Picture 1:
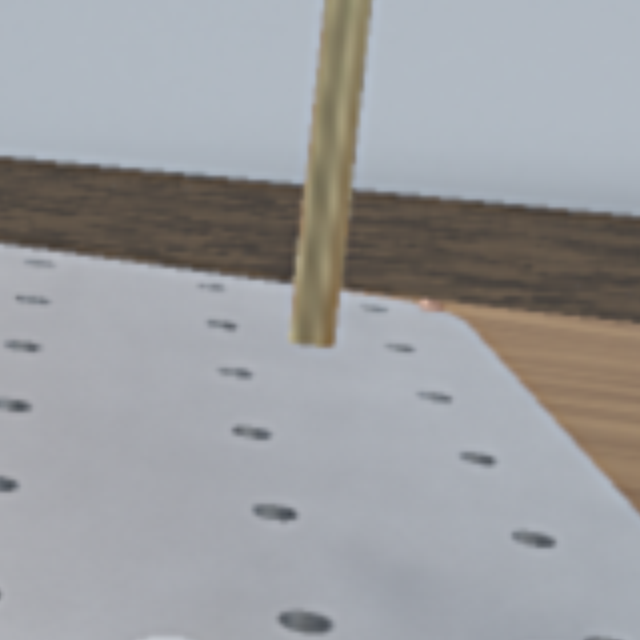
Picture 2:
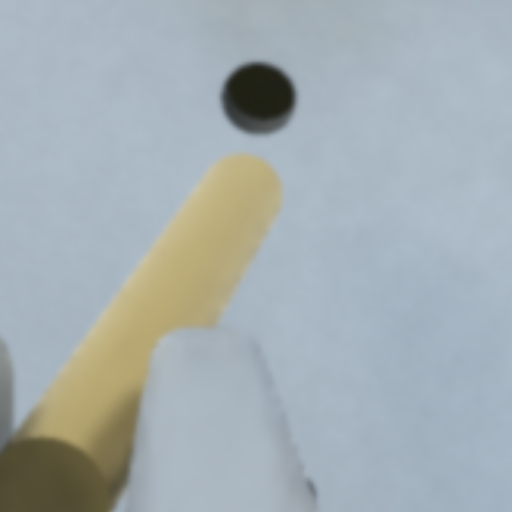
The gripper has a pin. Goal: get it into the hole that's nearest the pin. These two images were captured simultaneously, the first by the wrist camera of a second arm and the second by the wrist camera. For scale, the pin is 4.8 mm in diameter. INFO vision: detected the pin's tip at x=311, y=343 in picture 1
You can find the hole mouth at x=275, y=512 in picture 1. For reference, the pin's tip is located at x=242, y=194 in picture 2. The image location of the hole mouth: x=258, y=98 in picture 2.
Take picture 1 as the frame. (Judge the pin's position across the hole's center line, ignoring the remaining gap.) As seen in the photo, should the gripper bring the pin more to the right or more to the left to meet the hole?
It should bring it more to the left.
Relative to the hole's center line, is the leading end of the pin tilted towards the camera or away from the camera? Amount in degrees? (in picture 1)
Towards, 5°
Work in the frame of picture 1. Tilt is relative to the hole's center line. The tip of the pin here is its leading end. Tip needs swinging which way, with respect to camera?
Away from the camera.
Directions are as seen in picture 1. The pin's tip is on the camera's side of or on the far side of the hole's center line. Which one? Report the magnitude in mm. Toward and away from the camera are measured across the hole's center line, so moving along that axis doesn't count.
0 mm
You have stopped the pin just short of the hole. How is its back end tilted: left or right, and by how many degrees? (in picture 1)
Left, 3°
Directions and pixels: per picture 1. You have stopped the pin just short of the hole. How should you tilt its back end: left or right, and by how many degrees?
Right, 3°
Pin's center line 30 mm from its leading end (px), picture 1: x=343, y=45
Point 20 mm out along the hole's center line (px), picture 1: x=305, y=328
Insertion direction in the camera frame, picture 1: [-0.18, 0.96, 0.21]
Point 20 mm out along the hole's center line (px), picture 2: x=225, y=195
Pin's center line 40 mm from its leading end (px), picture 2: x=92, y=427
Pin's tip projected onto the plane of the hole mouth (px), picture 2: x=271, y=104
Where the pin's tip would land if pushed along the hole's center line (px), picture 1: x=283, y=514
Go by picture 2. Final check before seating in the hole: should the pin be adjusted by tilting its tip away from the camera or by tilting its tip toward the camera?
It should be adjusted by tilting its tip 4° toward the camera.
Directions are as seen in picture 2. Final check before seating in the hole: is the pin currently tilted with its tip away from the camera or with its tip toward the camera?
It is tilted with its tip 4° away from the camera.
